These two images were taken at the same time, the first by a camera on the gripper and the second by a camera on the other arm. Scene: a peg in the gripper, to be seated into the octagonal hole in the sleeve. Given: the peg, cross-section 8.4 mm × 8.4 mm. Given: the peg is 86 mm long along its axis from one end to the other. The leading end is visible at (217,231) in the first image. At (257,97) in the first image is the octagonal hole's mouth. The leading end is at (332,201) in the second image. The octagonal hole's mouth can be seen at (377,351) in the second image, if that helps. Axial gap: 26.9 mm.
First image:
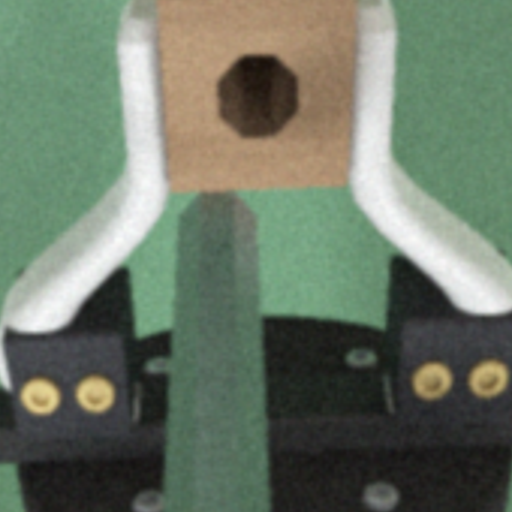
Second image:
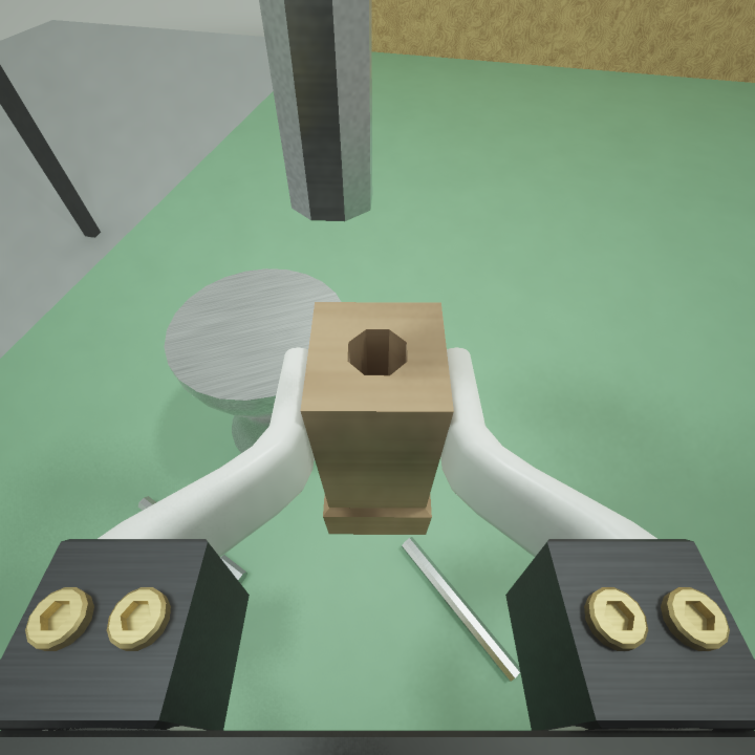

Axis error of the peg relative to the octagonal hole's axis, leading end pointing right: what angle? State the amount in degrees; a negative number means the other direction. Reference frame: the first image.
-0.2

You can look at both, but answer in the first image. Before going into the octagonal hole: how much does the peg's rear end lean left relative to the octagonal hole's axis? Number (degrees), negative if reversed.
-0.2

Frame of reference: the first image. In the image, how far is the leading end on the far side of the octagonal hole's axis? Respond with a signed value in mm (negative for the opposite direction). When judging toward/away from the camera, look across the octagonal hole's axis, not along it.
1.0

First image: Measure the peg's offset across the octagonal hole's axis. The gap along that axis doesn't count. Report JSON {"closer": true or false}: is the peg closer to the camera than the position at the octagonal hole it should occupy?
{"closer": false}

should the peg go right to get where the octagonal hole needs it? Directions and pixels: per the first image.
yes

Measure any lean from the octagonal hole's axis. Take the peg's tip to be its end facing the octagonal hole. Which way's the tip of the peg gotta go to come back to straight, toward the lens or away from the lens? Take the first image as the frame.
Toward

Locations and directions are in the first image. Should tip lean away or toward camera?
toward
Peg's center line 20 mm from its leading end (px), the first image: (217,326)
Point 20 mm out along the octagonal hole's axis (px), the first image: (260,186)
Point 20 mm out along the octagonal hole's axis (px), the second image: (377,249)
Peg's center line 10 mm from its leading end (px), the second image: (324,93)
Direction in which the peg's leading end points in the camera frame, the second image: [0.00, 0.66, 0.75]
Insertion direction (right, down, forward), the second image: [0.00, 0.58, 0.81]
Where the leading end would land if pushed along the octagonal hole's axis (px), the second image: (347,356)
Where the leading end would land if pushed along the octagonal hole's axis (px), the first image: (218,107)

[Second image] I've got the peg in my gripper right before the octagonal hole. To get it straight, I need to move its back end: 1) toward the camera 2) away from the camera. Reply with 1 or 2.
1

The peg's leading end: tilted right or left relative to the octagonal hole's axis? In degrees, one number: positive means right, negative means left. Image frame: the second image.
-0.6
